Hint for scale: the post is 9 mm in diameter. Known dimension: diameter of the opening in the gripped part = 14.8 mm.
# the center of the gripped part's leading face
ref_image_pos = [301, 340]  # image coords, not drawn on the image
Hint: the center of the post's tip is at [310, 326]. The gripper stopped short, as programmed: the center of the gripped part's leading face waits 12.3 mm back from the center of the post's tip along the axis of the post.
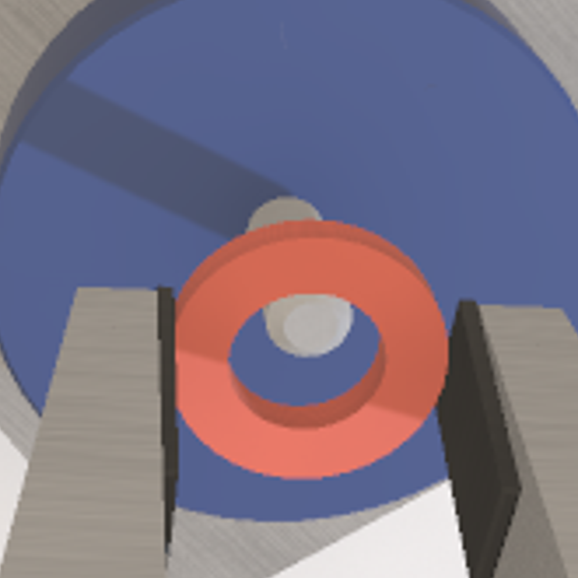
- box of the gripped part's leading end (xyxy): [167, 219, 439, 453]
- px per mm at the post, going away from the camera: 8.3
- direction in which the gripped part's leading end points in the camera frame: [0.10, -0.45, 0.89]
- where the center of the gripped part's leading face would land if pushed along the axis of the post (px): [287, 286]
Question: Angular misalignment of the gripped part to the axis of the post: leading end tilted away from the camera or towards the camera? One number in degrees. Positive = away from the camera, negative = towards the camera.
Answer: 0
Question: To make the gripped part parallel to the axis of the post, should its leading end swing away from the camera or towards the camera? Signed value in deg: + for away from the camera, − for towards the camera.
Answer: 0
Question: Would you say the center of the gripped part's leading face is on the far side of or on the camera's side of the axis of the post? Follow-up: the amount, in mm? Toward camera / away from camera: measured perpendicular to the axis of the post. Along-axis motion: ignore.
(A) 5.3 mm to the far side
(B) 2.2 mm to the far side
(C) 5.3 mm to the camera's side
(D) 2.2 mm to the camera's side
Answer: C
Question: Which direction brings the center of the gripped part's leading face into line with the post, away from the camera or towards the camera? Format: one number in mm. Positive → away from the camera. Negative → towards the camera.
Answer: 5.3
